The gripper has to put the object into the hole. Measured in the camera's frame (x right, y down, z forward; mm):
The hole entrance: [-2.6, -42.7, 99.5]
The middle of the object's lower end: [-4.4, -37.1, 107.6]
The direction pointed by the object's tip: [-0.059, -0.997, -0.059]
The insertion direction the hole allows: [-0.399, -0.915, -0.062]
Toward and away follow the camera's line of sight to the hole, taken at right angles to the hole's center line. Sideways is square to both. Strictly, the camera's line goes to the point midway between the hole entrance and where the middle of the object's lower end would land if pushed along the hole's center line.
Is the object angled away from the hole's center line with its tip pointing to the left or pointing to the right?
Right
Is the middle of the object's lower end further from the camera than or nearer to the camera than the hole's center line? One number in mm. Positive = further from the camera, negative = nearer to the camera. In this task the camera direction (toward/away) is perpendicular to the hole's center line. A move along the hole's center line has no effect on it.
7.3
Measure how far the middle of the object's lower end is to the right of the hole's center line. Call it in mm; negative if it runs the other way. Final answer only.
-4.8
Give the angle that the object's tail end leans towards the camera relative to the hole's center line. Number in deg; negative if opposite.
3
